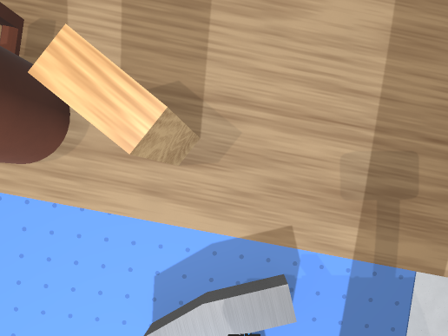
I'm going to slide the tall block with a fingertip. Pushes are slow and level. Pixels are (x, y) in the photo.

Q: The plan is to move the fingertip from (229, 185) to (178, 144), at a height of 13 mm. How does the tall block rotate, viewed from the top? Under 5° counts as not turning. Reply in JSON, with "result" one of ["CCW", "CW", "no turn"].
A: {"result": "no turn"}
